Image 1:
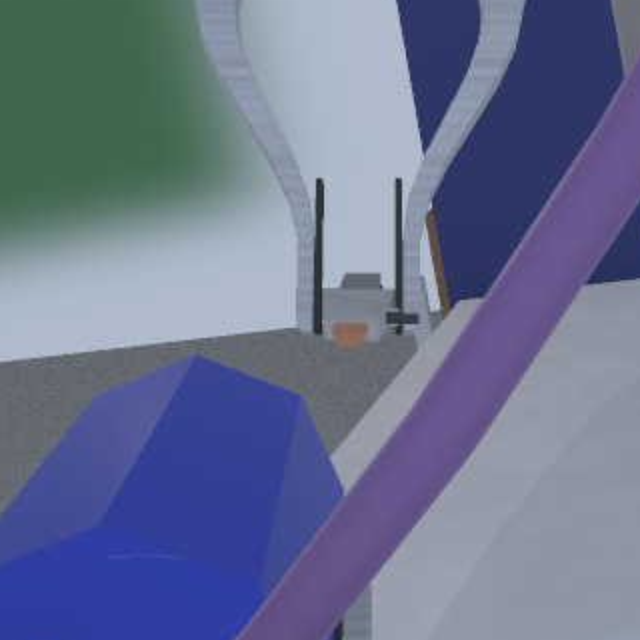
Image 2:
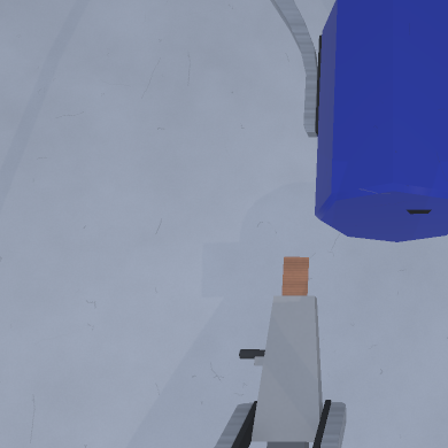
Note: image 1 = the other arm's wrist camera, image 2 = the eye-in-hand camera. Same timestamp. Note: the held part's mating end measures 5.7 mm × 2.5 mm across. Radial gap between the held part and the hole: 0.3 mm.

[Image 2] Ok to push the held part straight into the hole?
Not yet. Swing the held part's rear end 5° to the near side, pivoting on its tip. Shift the held part 28.6 mm right and 10.6 mm to the far side. Then slide it straight in.
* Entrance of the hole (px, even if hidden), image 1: (161, 451)
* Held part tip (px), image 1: (349, 339)
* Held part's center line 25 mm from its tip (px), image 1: (355, 314)
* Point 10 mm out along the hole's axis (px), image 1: (174, 427)
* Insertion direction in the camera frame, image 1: [0.00, 0.25, -0.97]
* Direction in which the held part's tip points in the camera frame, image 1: [-0.02, 0.16, -0.99]
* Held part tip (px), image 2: (297, 258)
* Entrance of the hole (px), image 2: (418, 211)
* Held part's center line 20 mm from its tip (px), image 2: (293, 348)
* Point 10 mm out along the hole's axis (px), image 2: (419, 249)
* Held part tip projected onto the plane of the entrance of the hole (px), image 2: (300, 193)
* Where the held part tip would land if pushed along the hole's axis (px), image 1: (346, 368)
